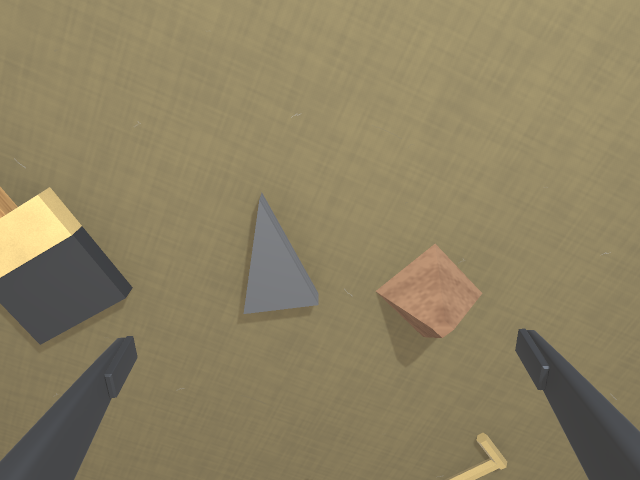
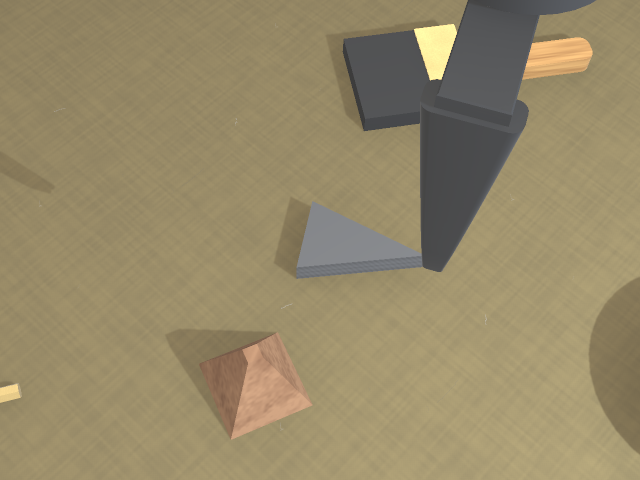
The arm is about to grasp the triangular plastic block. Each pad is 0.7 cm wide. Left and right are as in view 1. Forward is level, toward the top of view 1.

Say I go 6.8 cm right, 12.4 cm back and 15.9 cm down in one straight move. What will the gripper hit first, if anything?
The table
